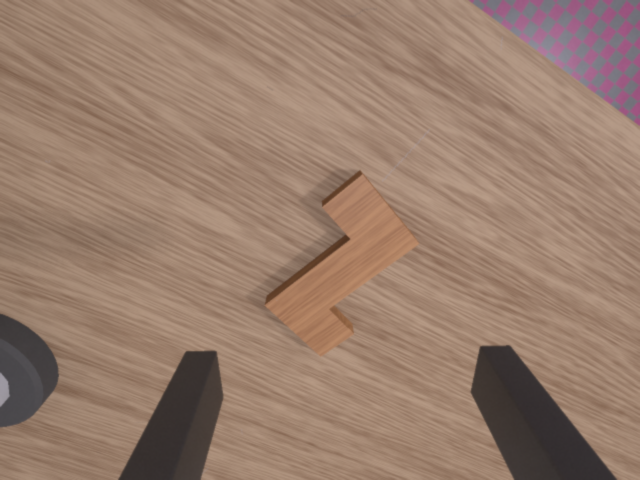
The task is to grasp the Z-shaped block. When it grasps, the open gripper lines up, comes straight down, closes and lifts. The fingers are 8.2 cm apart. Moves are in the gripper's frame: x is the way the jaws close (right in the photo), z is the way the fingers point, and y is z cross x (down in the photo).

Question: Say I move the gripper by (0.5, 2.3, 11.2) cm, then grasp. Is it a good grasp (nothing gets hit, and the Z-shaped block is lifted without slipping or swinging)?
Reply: Yes

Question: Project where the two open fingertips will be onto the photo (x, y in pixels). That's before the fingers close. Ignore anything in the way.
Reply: (273, 271) and (405, 269)

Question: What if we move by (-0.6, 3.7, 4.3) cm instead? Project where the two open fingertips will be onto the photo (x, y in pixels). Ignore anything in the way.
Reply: (237, 369) and (412, 366)

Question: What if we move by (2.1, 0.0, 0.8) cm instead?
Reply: (287, 357) and (526, 352)

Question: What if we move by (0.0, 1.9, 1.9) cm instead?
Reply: (237, 376) and (448, 372)

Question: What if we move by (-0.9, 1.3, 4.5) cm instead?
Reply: (227, 325) and (410, 321)

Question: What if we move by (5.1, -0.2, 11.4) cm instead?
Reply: (348, 231) and (484, 229)

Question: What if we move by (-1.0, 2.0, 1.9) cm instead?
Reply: (213, 380) and (423, 376)

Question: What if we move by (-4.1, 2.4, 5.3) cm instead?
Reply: (165, 332) and (337, 329)

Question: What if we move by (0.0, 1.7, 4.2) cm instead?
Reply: (246, 334) and (431, 331)
